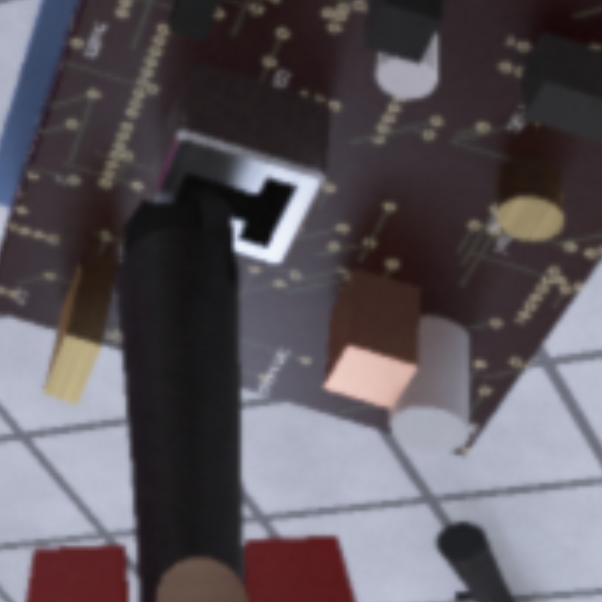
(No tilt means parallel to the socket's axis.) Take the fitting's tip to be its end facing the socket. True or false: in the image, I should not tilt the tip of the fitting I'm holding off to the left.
True

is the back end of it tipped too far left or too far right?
right

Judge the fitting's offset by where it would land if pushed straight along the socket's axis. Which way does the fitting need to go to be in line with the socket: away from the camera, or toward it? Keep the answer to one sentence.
It needs to go toward the camera.

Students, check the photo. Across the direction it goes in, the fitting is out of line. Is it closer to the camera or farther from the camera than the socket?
Farther

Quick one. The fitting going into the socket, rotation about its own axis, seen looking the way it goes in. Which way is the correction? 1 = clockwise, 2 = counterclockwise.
1

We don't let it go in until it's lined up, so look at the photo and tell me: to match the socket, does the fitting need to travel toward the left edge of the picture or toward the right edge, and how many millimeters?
Toward the right edge, 4.2 mm

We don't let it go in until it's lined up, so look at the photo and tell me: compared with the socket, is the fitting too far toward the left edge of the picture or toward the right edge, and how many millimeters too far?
Toward the left edge, 4.2 mm
